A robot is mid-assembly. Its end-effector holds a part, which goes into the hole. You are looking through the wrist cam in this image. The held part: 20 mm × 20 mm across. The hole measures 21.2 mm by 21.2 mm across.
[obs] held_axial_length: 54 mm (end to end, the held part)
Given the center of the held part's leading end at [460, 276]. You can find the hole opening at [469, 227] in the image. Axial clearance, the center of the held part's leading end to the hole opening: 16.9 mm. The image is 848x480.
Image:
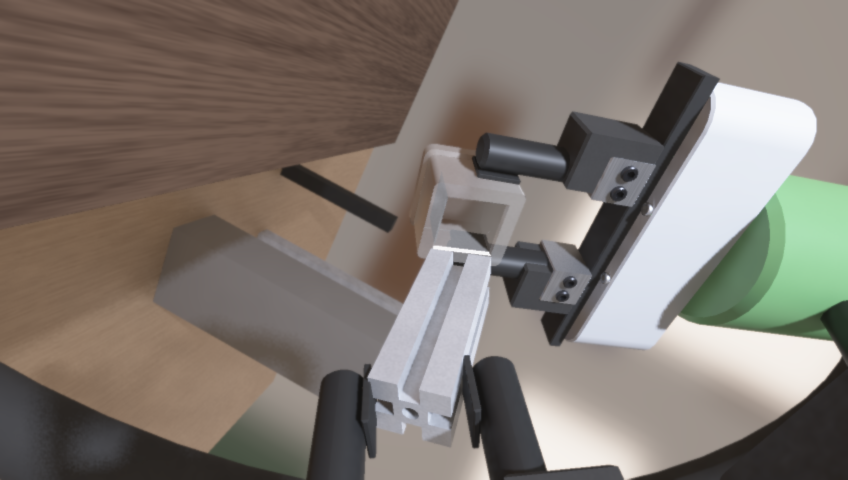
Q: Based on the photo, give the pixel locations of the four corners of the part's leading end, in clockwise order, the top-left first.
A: [431, 248], [491, 257], [488, 303], [432, 293]

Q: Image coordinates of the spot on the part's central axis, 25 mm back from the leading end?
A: [441, 329]

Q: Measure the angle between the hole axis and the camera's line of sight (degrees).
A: 37.0

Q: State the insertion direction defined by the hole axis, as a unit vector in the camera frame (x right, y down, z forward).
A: [-0.08, -0.60, 0.80]

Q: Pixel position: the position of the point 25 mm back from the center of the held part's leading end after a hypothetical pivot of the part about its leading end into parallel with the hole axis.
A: [473, 333]

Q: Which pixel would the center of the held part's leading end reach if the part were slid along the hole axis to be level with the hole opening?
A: [453, 245]

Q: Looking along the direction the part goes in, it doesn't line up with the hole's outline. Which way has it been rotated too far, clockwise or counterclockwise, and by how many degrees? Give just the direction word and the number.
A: counterclockwise 14.3

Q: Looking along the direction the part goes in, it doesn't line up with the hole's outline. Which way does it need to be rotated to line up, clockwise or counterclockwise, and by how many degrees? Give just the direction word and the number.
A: clockwise 14.3

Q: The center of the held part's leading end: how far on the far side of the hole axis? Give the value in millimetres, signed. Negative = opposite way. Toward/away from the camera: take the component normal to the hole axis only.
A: 6.3

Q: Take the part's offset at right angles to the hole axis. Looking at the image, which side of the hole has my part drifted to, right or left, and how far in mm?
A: Left, 7.4 mm

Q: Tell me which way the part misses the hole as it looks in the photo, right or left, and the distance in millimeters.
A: Left, 7.4 millimeters

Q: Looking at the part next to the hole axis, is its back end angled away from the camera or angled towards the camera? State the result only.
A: towards

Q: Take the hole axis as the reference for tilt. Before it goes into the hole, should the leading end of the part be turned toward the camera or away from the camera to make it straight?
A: toward

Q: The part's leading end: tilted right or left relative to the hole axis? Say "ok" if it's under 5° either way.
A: right

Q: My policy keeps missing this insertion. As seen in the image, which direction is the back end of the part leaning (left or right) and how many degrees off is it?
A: Left, 20.3 degrees

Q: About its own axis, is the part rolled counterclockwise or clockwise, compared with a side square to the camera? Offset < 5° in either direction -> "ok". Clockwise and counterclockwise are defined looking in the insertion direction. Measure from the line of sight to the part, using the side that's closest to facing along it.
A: counterclockwise
